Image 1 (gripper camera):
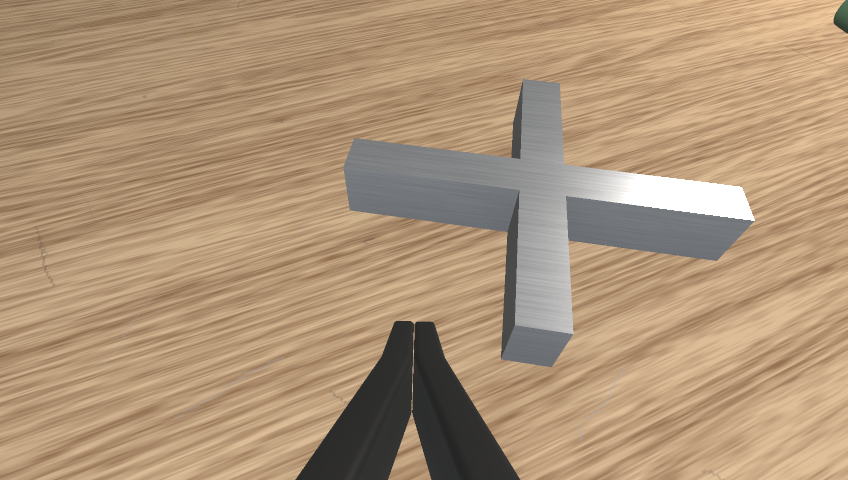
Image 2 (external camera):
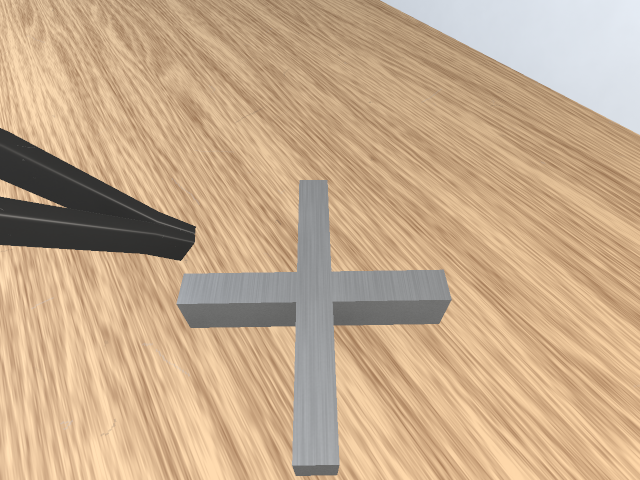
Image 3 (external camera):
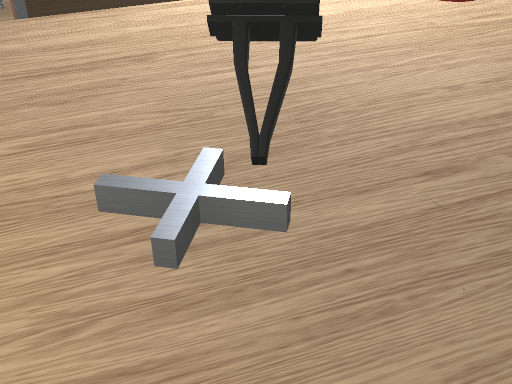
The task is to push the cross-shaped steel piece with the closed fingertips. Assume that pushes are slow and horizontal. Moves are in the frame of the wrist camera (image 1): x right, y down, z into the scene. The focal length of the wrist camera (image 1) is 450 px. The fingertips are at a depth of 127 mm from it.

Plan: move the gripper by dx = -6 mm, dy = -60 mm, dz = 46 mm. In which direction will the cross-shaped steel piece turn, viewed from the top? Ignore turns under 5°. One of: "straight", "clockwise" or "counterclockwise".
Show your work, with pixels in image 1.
The push goes from (413, 349) to (401, 164).
In image 1, it goes mostly up.
The center of mass is at (535, 199).
The push's line passes left of the center of mass.
Pushing up, left of the center of mass, turns it clockwise.
Answer: clockwise

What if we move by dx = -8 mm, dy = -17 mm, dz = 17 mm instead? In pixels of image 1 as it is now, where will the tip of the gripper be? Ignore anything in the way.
(390, 282)

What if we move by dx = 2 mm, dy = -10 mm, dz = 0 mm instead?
(421, 315)

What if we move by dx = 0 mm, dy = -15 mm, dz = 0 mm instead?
(413, 296)

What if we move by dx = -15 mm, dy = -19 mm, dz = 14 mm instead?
(367, 279)

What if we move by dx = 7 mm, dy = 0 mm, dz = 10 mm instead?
(437, 341)
